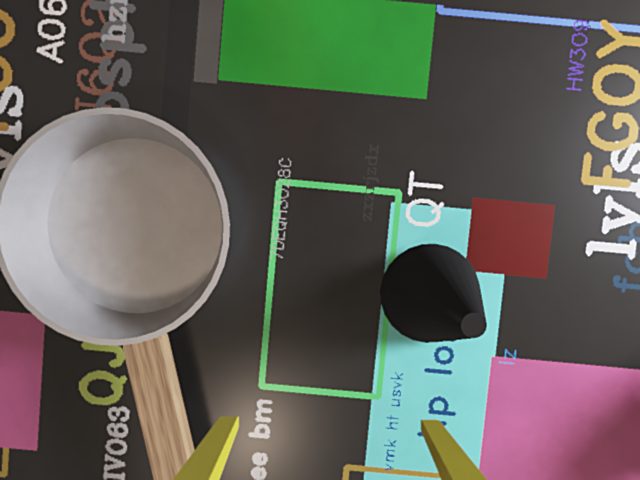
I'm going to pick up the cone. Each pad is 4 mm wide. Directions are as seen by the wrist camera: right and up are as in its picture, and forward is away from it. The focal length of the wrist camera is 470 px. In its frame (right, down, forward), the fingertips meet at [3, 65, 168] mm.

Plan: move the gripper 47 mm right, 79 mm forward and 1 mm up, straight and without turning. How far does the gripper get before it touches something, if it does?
All the way

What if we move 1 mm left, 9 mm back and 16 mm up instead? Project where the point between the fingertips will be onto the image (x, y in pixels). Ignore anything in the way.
[327, 384]
